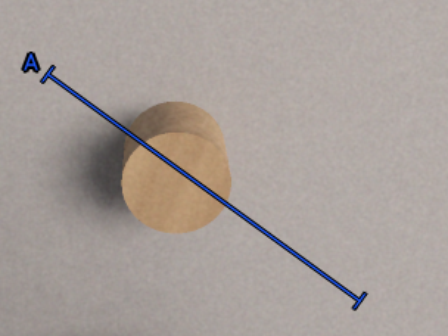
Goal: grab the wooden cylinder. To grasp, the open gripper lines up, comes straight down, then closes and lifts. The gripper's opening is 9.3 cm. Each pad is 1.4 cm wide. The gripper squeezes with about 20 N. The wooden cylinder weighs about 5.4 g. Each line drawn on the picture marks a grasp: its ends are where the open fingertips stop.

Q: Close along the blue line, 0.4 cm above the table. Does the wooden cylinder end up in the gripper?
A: Yes
